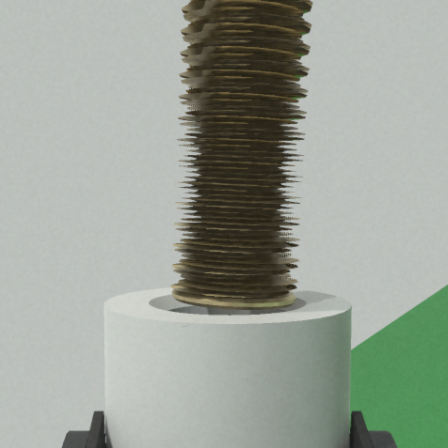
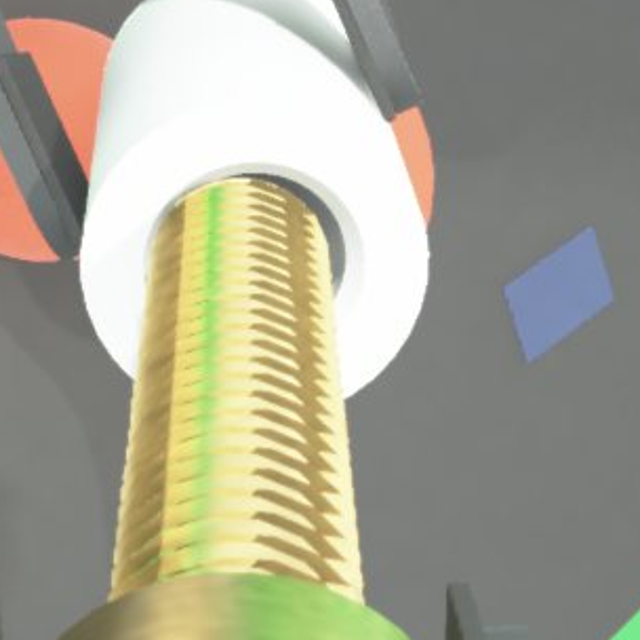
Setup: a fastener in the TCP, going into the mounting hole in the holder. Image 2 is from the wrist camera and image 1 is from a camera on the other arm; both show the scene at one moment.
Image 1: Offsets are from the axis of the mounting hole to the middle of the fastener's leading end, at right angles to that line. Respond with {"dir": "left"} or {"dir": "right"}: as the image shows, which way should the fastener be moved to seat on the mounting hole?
{"dir": "left"}
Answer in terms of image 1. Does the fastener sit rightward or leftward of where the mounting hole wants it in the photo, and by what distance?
Rightward, 1.0 mm
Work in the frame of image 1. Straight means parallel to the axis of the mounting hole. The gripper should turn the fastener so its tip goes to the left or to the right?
So the tip goes to the right.
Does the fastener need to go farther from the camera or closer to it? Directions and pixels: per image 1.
Farther from the camera, by 1.9 mm.
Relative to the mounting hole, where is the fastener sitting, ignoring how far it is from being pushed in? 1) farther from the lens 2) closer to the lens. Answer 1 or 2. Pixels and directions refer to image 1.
2
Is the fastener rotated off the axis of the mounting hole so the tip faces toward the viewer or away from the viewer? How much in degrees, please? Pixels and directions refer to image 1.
0 deg
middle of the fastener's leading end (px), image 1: (233, 300)
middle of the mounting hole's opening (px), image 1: (227, 302)
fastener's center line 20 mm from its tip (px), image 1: (239, 170)
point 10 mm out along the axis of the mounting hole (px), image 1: (227, 238)
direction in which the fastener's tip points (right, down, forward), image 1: [-0.04, 1.00, 0.09]
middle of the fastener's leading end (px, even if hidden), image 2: (239, 257)
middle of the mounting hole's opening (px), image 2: (254, 267)
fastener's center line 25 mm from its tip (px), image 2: (238, 359)
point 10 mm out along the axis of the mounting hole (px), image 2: (258, 303)
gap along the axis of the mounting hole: 0.5 mm
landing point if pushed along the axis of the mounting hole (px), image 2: (239, 255)
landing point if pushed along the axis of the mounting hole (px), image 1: (233, 303)
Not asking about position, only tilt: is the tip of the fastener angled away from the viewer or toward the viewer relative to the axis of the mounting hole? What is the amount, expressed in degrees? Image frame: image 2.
toward, 1 deg
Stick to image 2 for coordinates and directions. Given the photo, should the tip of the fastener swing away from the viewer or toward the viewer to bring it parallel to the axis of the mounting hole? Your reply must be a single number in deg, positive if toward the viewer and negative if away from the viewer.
-1
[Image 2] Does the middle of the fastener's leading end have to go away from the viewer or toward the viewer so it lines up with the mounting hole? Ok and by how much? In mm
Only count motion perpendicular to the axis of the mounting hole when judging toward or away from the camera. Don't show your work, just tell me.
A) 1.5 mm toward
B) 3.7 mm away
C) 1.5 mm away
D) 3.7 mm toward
C
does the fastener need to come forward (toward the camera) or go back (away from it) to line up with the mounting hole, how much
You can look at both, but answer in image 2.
back, 1.5 mm
